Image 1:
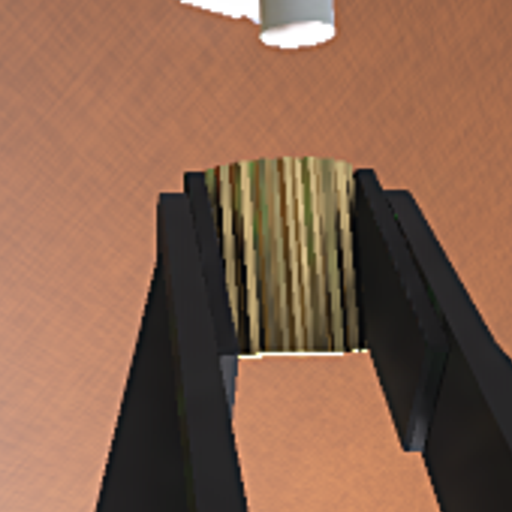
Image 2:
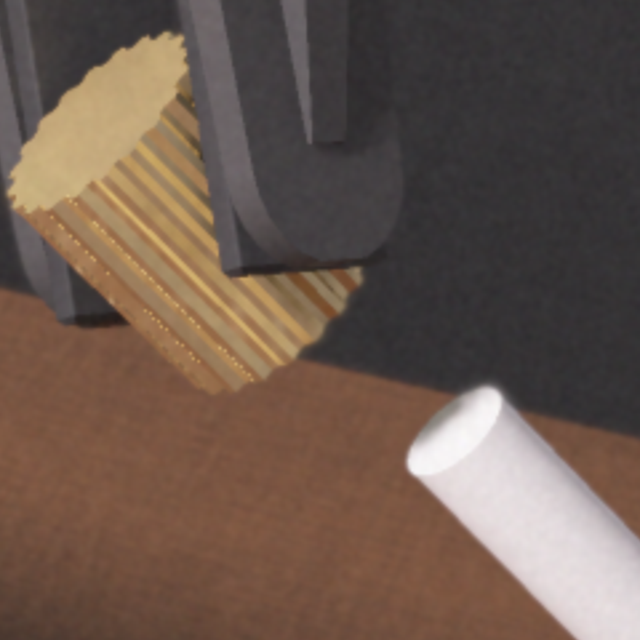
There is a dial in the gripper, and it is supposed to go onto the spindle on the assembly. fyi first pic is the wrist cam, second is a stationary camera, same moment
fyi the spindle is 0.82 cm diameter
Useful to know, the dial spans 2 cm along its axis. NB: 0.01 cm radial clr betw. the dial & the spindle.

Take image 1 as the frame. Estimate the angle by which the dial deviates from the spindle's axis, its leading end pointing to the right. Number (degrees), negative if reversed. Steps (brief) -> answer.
Leading end at x=274, y=171
10 mm back along its center line: x=280, y=263
If it were straight, that would be at x=280, y=263
The difference has a component of 0.8 px to the right
At about 9.46 px/mm, that's 0.8 / 9.46 = 0.1 mm
Its rear end leans asin(0.1 / 10) = 1° that way, so its leading end points to the left
=> -1
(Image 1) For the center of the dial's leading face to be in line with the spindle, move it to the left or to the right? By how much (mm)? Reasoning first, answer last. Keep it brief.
Leading end at x=274, y=171, spindle at x=297, y=34
Gap along the axis ≈ 15.4 mm
Pushed straight on, it lands at x=266, y=37
Its miss has a component of 30.8 px to the left
Scale that way ≈ 9.1 px/mm
Offset = 30.8 / 9.1 = 3.4 mm
=> right, 3.4 mm
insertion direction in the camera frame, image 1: [-0.02, -0.98, 0.21]
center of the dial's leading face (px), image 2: x=280, y=305
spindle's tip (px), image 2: x=454, y=431
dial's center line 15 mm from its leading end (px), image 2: x=141, y=166
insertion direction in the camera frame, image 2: [0.70, 0.64, 0.33]
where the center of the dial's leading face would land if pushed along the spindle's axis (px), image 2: x=418, y=446
